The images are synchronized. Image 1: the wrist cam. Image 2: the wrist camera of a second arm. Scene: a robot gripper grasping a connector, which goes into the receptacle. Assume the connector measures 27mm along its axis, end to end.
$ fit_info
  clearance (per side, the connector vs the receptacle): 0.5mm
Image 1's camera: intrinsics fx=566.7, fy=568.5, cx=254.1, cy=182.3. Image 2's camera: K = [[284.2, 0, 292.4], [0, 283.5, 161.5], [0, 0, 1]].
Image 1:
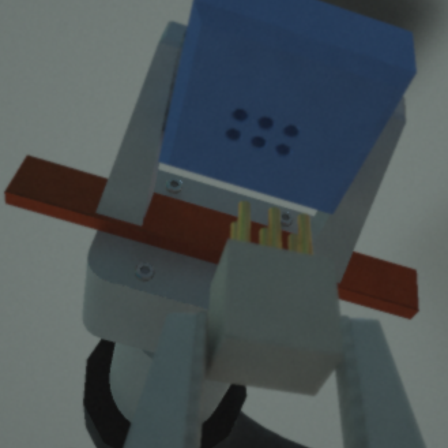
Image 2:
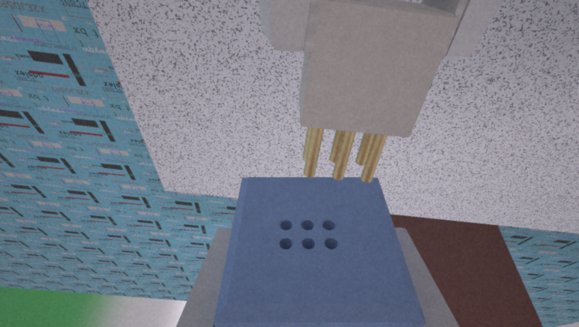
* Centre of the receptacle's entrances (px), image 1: (261, 133)
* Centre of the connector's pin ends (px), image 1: (269, 221)
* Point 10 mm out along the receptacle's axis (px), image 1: (254, 169)
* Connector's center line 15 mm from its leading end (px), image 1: (271, 294)
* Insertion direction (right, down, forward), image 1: [0.14, -0.70, 0.70]
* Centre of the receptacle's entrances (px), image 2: (308, 233)
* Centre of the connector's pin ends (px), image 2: (335, 167)
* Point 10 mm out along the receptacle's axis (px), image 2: (309, 204)
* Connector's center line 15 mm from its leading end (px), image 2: (355, 89)
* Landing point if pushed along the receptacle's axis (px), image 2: (327, 234)
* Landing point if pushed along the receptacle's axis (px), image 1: (282, 142)
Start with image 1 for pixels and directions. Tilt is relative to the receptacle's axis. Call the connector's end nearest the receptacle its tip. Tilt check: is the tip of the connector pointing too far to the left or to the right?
left
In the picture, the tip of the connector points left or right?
left
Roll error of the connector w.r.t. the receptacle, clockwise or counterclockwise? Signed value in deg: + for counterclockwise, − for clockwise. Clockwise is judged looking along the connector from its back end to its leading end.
0
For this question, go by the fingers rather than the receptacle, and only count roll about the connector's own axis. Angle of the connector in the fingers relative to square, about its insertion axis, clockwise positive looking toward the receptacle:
+14°
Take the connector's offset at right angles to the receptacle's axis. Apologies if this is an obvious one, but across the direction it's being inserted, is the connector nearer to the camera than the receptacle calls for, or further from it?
further
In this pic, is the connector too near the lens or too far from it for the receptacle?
Too far
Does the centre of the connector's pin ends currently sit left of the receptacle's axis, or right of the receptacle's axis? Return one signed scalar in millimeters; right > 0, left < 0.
4.2
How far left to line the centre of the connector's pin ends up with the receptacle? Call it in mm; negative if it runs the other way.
4.2
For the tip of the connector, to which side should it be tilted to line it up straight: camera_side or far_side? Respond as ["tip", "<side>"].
["tip", "camera_side"]
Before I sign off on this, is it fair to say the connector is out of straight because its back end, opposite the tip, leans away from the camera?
No
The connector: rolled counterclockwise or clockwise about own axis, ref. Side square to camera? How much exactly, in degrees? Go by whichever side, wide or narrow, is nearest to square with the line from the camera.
18° clockwise
